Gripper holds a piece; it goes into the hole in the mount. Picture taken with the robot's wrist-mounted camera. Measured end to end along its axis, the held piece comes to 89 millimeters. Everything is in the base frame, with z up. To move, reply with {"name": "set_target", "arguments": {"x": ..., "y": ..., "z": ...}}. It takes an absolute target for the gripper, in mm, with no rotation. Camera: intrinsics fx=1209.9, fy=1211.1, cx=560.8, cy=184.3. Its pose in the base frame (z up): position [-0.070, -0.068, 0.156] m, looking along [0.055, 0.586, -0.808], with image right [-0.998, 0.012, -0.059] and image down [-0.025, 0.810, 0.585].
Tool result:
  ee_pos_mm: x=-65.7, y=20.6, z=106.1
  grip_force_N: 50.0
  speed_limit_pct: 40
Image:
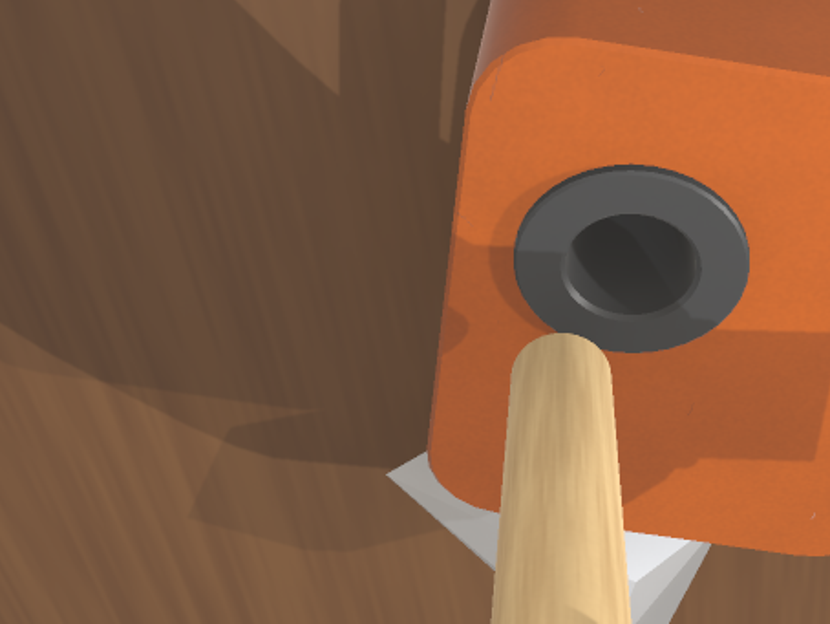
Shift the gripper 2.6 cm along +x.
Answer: {"name": "set_target", "arguments": {"x": -39.7, "y": 20.6, "z": 106.1}}
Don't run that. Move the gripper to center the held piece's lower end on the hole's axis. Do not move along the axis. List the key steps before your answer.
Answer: Now at x=-65.7, y=20.6, z=106.1
Move by x=-8.2, y=-11.4, z=0.0
x: -65.7 - 8.2 = -73.9
y: 20.6 - 11.4 = 9.2
z: 106.1 + 0.0 = 106.1
So: {"name": "set_target", "arguments": {"x": -73.9, "y": 9.2, "z": 106.1}}
